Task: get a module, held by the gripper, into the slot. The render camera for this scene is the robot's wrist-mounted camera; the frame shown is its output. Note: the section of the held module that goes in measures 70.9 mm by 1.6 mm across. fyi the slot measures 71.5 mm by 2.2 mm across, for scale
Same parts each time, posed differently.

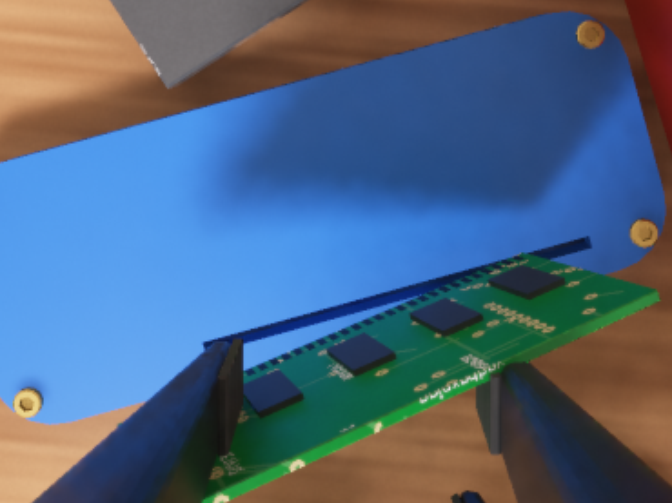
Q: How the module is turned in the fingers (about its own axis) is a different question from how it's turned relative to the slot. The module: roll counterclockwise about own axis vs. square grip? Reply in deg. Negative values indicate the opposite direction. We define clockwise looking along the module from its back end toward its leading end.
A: 19
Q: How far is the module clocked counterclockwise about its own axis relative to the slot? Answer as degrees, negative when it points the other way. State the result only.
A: 3
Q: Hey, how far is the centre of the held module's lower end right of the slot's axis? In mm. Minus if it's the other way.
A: -10.9
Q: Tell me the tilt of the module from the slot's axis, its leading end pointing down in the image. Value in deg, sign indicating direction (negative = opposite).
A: 4
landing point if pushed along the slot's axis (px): (336, 306)

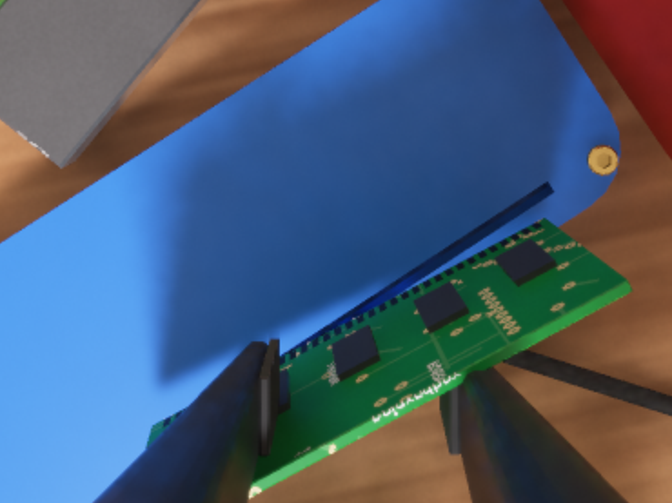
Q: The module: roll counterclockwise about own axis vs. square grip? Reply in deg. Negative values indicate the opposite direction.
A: 27
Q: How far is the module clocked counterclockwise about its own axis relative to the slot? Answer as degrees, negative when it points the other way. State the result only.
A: -6
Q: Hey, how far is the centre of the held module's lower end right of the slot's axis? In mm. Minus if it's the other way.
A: -3.1
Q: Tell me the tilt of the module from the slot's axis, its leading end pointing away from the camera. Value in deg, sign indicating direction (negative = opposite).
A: -1
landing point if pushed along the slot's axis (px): (352, 317)

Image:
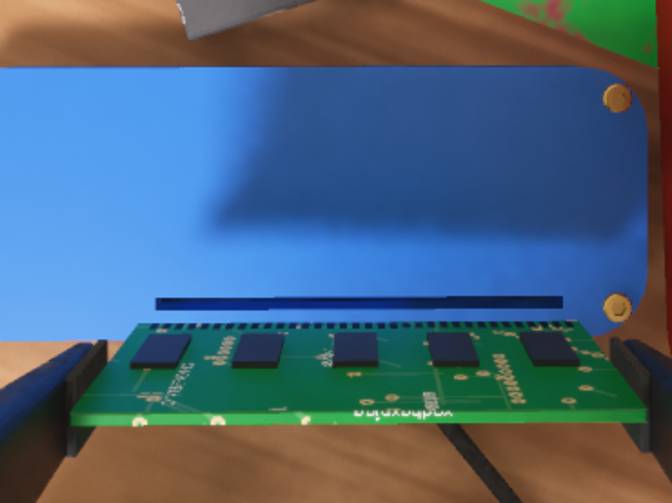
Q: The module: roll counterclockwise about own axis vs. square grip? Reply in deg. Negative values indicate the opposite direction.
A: 0
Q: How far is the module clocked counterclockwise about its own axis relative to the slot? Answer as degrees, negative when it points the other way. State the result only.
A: 0
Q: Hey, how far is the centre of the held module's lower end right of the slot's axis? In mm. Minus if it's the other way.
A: 0.0
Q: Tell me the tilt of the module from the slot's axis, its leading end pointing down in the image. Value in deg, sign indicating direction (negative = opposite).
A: 0
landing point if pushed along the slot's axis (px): (359, 303)

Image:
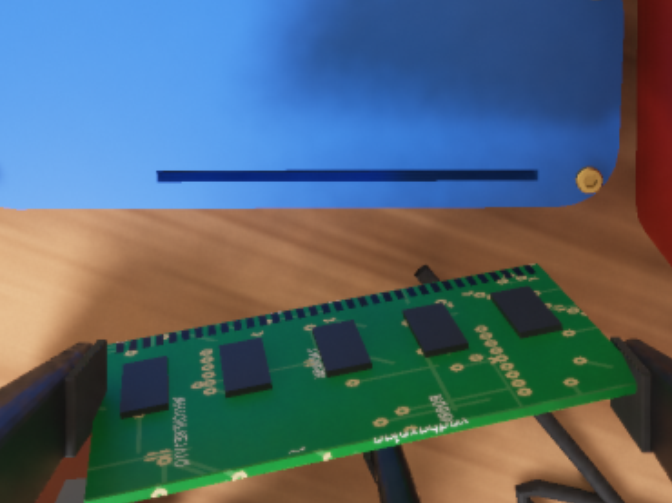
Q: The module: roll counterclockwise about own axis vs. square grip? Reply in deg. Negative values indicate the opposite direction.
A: 6
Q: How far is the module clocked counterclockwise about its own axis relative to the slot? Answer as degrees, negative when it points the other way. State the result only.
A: 6
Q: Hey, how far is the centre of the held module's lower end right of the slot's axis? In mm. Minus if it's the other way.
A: -2.3
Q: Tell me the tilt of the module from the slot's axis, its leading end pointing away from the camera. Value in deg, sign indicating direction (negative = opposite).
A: 1
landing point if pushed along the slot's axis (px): (332, 237)

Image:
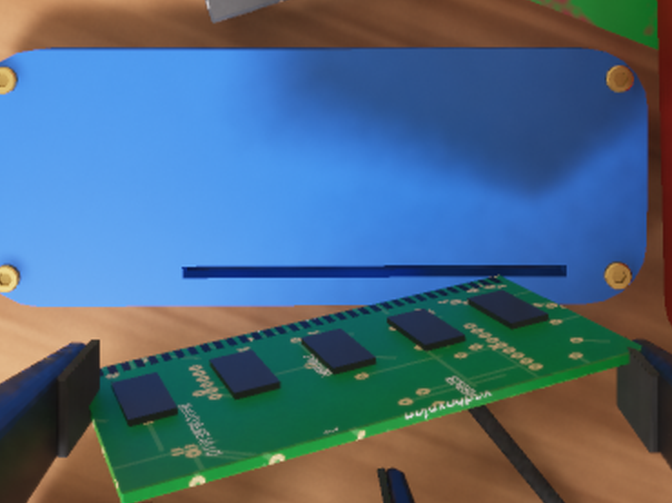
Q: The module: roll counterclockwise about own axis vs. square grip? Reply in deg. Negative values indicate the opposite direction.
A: 6
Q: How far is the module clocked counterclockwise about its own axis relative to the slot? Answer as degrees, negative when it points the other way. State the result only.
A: 6
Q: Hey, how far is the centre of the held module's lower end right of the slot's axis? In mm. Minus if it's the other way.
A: -11.6
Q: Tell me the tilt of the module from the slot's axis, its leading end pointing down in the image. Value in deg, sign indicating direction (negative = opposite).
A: 0
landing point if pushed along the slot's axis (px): (312, 278)

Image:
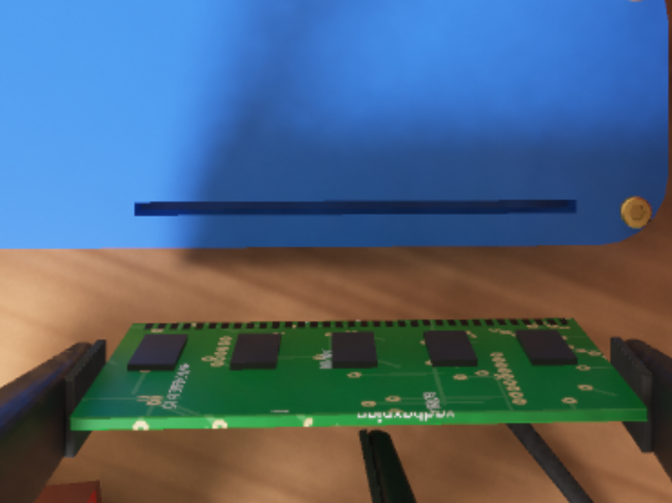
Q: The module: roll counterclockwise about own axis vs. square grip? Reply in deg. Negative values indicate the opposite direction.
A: 0
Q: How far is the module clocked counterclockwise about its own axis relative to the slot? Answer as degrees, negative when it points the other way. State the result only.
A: 0
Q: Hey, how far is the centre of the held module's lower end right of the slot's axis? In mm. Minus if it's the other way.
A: -0.3
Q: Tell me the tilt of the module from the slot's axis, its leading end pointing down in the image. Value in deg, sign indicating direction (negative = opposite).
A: 0
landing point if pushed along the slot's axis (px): (354, 323)

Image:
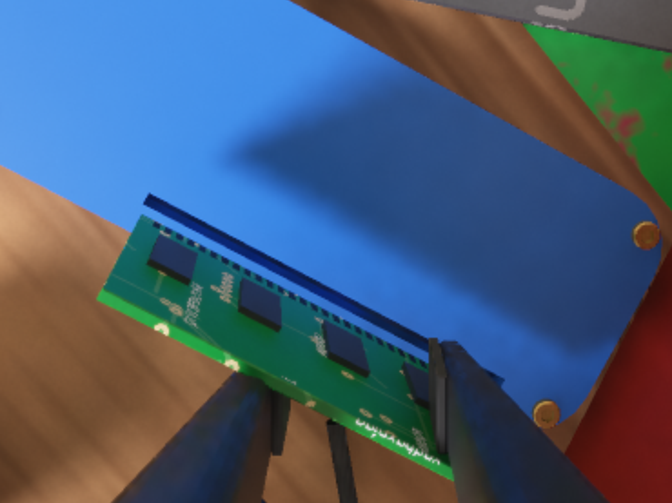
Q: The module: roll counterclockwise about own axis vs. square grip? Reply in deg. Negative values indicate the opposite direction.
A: -29
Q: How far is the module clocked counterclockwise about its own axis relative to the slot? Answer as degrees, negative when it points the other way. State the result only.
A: 0
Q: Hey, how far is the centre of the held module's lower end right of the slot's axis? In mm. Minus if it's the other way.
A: 0.2
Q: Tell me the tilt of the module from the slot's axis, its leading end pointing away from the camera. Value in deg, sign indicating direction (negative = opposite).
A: 0
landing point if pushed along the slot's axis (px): (329, 293)

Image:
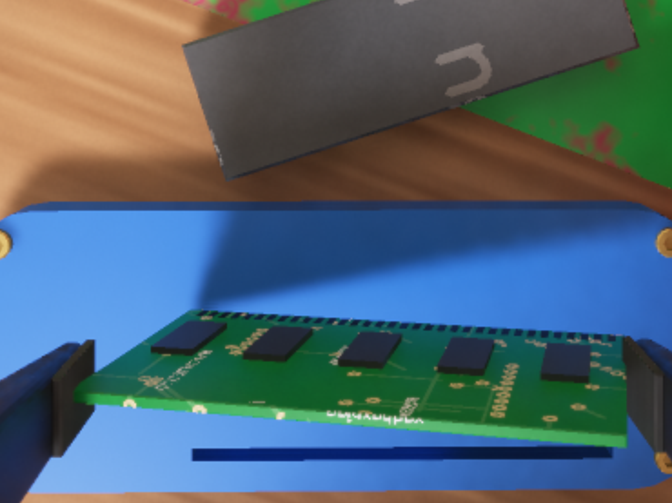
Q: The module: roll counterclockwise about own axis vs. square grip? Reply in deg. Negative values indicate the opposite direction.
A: 0
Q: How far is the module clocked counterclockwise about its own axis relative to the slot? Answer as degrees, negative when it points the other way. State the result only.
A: 0
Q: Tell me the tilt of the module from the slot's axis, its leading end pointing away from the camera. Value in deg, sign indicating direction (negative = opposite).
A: 2
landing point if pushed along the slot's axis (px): (396, 311)
